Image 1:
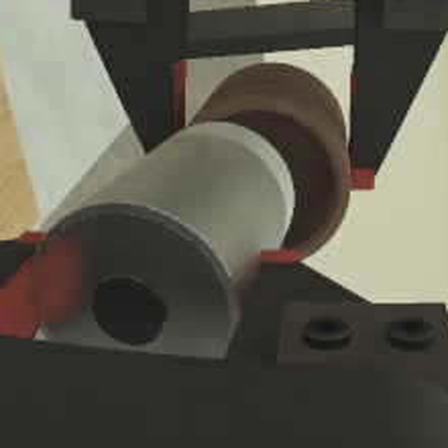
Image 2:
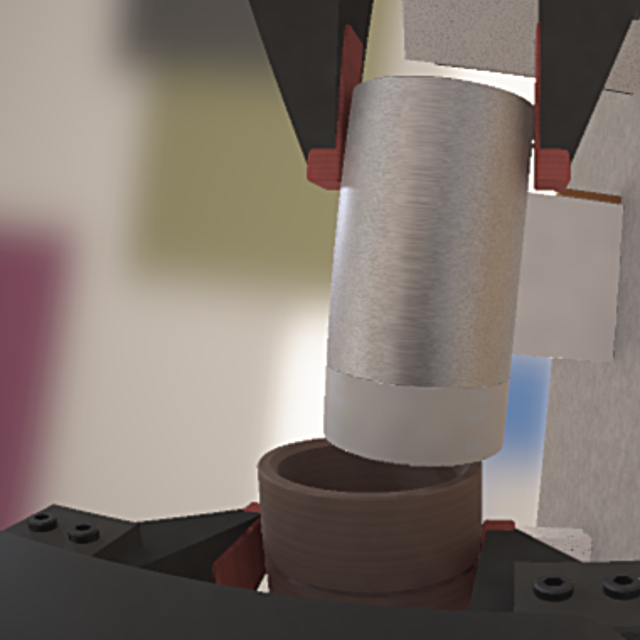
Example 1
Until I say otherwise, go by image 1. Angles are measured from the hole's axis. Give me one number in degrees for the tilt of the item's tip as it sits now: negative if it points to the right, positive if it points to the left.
-5°
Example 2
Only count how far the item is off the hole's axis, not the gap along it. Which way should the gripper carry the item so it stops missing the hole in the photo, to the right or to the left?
It should carry it to the right.
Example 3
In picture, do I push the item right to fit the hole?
Yes
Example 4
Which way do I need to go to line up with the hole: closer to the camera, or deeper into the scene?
Closer to the camera.
